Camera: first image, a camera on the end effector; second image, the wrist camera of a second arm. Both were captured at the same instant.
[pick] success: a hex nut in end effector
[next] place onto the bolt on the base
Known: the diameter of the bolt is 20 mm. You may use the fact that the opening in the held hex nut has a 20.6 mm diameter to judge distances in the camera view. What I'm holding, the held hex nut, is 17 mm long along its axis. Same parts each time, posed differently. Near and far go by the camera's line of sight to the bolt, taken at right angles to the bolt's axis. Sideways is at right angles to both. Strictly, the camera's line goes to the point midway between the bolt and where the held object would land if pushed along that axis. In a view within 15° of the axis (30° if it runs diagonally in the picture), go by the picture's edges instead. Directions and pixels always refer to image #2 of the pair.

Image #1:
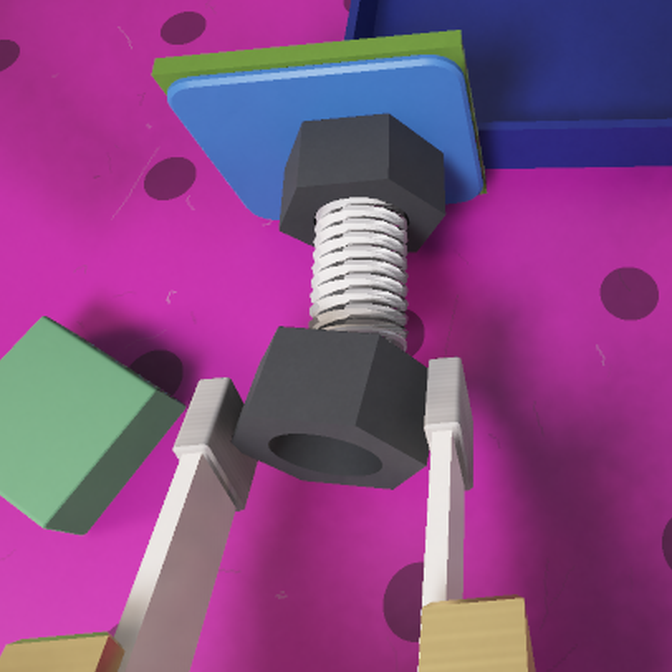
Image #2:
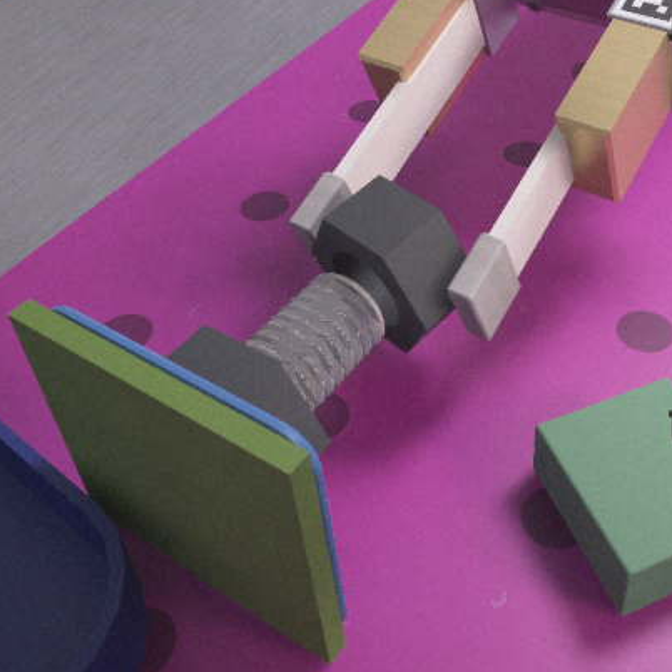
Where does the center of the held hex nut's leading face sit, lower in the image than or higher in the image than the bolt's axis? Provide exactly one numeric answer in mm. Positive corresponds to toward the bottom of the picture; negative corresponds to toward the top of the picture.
-0.6
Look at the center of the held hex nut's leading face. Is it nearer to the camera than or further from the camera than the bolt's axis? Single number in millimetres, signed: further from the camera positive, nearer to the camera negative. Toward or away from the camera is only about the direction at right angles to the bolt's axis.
-2.2
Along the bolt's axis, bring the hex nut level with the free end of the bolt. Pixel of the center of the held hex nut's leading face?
(351, 302)

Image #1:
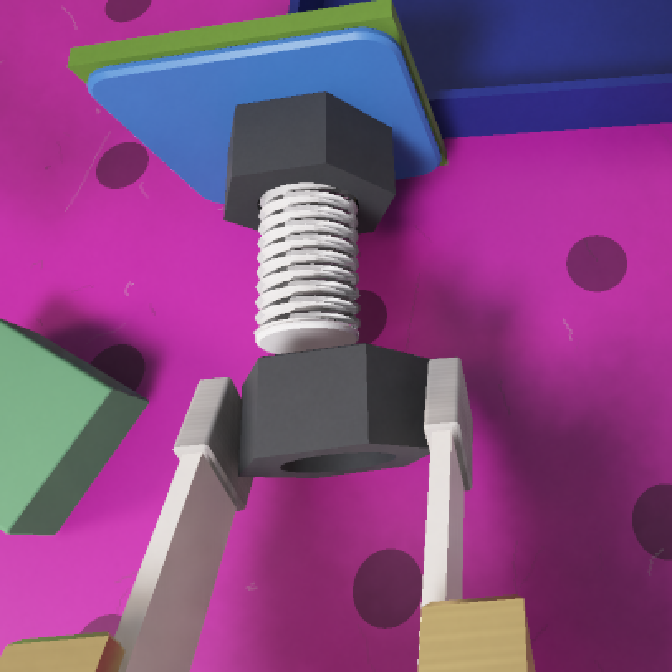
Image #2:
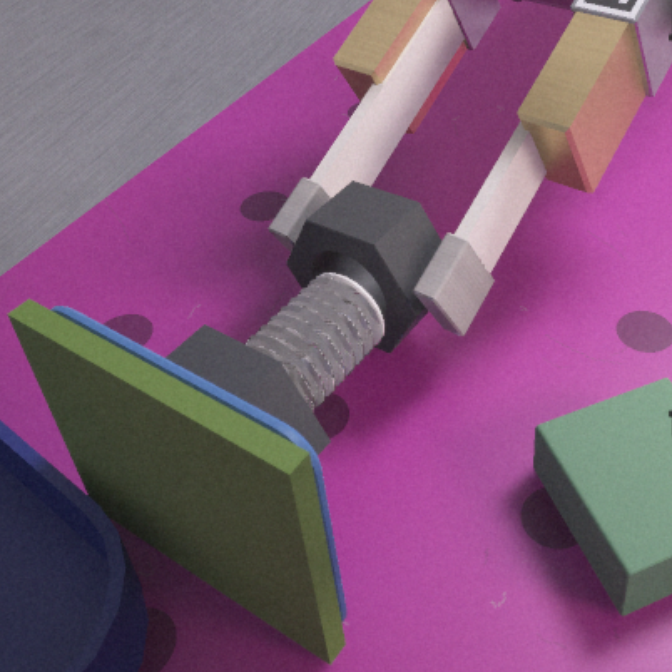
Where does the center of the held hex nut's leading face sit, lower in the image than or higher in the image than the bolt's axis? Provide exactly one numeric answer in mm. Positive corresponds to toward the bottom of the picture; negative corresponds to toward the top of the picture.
-3.2
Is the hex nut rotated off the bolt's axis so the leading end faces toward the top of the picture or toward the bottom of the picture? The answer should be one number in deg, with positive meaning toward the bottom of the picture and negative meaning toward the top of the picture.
0
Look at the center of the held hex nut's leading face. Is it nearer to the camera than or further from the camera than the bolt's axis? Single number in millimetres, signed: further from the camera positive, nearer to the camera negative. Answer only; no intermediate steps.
4.5
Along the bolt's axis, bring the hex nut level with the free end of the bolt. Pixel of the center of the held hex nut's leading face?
(331, 305)

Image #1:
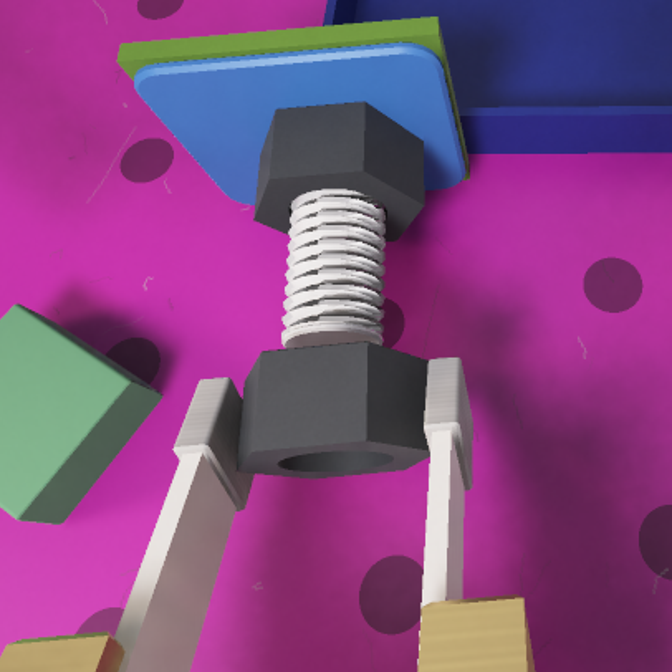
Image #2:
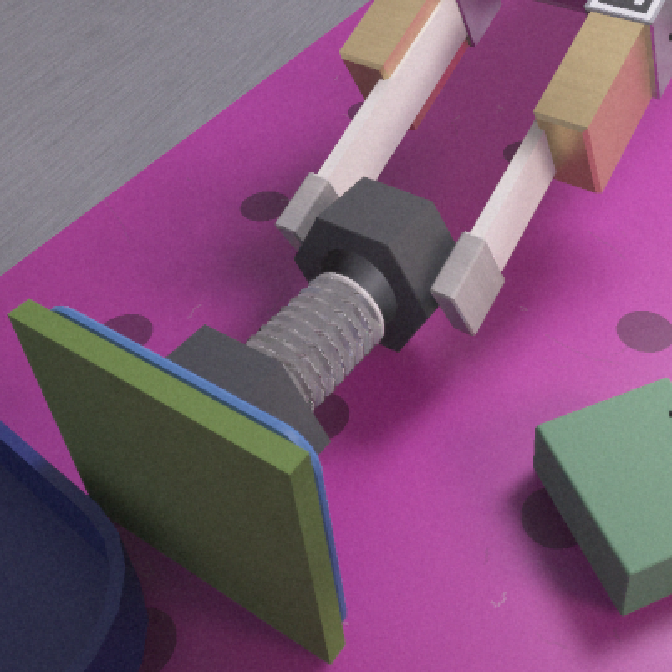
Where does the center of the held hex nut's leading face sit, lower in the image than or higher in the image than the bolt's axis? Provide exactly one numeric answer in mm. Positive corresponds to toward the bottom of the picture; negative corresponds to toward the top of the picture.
-1.9
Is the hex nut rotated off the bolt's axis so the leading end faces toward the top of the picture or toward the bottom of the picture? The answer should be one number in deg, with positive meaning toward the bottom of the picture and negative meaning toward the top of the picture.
1
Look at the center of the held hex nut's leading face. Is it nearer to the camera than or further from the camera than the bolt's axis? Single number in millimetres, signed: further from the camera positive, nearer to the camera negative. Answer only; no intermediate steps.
0.4
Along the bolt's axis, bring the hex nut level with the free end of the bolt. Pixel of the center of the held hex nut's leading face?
(342, 302)

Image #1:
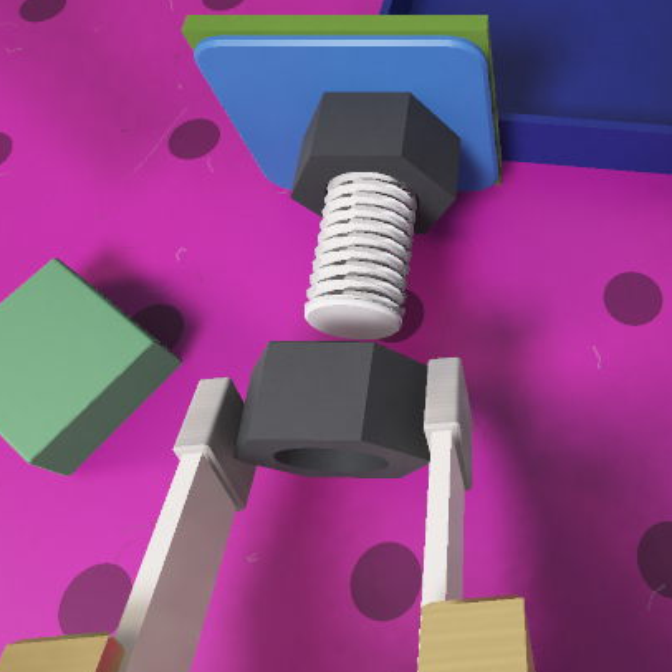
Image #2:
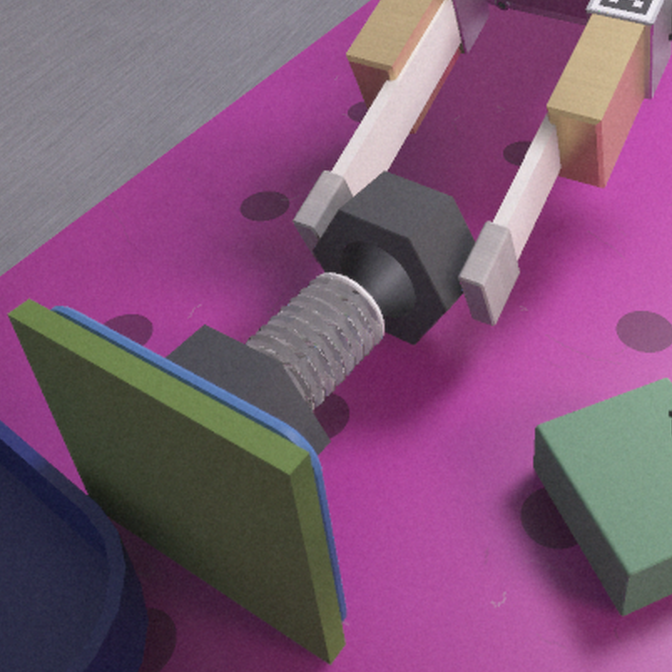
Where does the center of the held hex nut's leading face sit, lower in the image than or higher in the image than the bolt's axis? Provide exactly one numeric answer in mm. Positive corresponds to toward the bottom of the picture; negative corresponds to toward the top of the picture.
-0.2
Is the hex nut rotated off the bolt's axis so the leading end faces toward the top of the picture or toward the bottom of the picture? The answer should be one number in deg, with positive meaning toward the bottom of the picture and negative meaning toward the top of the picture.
0
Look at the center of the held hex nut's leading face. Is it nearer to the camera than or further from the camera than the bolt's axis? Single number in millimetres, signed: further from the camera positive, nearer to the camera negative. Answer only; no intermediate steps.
-0.2
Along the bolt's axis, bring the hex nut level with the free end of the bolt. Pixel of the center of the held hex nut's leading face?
(349, 307)

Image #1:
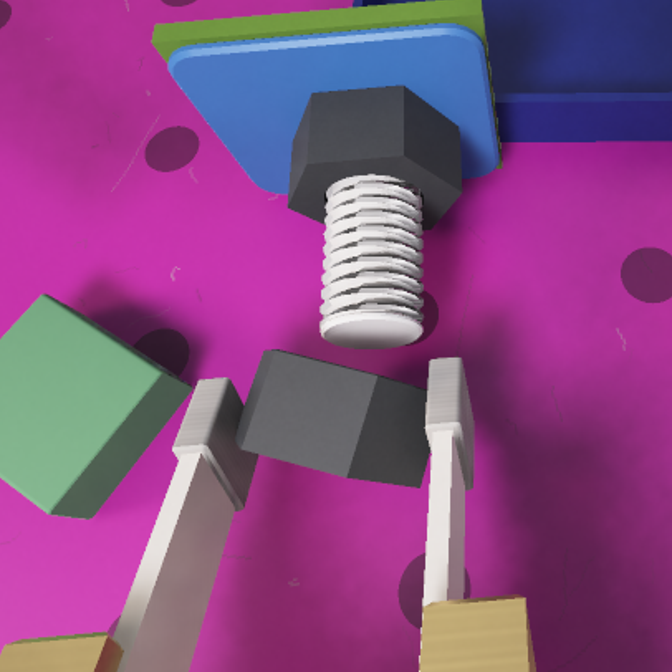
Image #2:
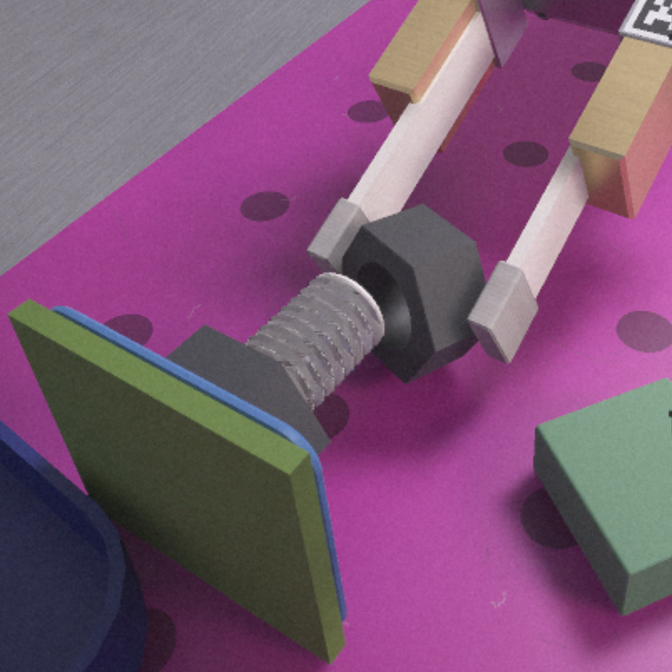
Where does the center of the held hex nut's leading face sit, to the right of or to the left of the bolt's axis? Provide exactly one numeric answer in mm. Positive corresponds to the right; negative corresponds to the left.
4.8
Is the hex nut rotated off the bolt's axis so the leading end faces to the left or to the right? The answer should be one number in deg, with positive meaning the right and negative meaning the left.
-20
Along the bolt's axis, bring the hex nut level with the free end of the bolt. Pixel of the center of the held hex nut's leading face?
(366, 323)

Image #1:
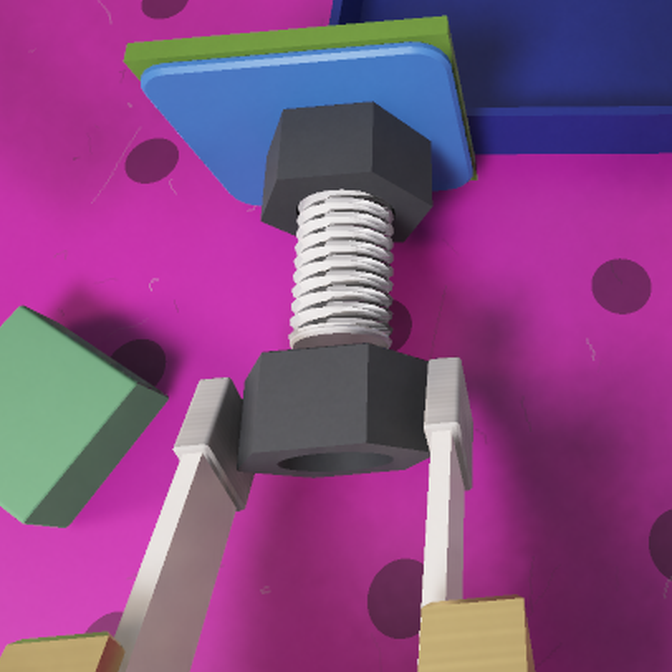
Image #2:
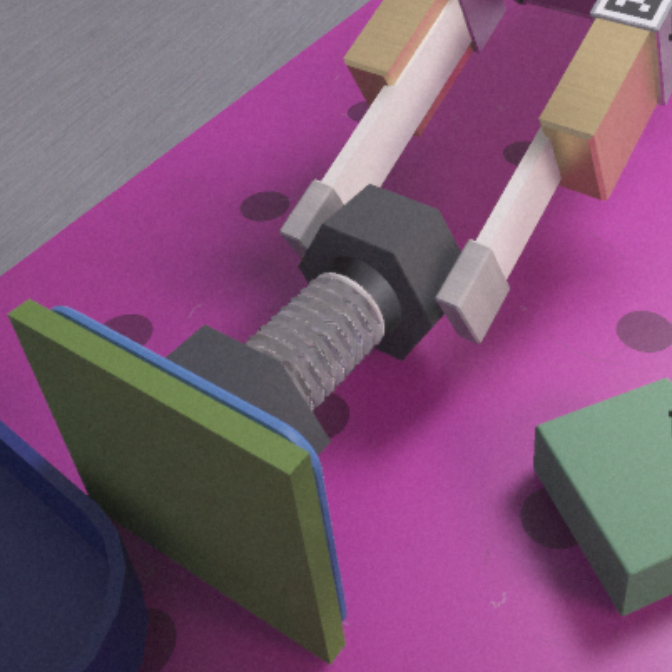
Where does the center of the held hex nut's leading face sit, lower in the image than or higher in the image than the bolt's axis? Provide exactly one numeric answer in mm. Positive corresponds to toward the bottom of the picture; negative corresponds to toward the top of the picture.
0.0
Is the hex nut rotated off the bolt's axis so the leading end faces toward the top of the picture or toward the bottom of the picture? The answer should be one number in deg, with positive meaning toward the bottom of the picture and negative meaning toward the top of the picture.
0
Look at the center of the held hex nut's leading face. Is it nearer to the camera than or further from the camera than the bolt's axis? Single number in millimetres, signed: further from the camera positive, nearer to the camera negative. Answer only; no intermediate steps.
0.0
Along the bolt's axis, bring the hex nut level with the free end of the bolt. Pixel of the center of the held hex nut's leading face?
(349, 308)
